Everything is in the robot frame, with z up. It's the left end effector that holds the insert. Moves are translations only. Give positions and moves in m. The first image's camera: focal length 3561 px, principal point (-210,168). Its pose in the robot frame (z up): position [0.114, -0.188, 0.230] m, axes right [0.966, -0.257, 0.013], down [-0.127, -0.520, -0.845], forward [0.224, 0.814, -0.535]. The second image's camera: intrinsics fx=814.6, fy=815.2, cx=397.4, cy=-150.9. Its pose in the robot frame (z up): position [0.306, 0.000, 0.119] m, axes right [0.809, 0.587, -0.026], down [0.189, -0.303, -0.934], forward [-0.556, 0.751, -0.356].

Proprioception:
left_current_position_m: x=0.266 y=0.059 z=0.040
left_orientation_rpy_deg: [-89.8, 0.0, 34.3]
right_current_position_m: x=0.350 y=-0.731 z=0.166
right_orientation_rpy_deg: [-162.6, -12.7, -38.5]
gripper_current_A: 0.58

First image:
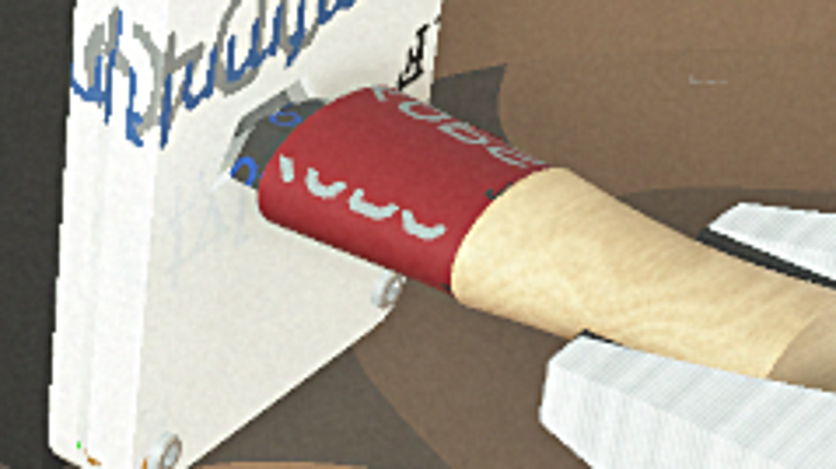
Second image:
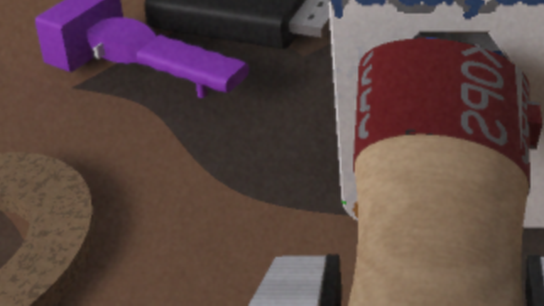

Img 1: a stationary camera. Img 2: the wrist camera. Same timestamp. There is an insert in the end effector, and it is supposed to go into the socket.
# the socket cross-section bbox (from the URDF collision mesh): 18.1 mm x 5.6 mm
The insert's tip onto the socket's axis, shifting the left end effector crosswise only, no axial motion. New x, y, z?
x=0.267 y=0.060 z=0.039

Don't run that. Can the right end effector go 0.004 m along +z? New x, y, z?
x=0.350 y=-0.731 z=0.170
